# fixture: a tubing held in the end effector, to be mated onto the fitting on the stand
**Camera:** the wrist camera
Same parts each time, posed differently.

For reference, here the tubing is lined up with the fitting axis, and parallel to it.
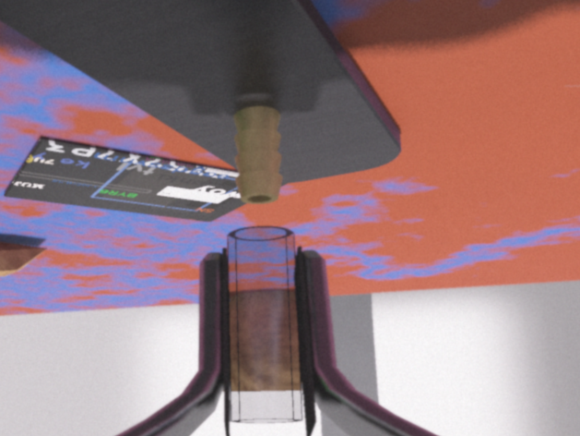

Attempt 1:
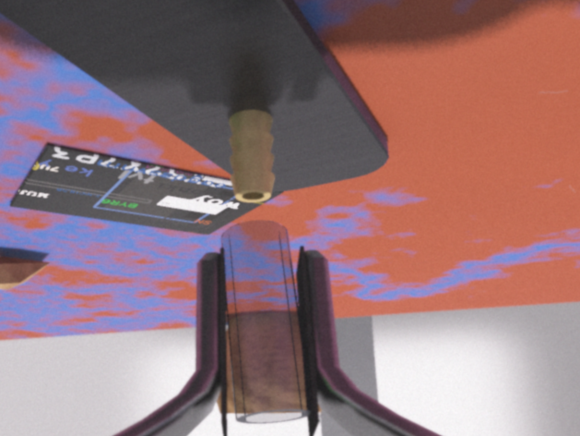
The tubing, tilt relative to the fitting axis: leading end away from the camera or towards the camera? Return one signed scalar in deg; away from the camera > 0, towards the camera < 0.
+9.3
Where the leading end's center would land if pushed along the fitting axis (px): (252, 187)
